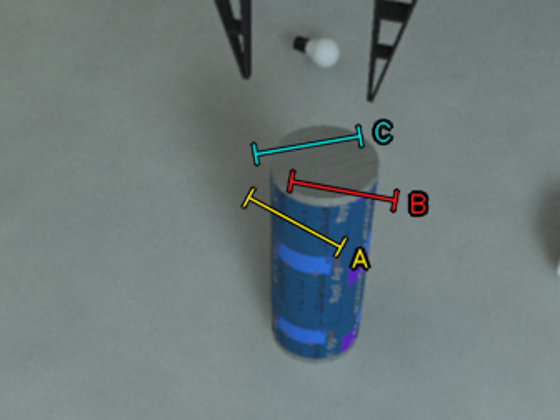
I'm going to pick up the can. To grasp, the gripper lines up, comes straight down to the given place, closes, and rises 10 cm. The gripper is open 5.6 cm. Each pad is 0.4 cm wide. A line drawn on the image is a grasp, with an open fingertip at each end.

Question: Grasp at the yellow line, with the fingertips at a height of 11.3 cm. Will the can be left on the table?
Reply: Yes.
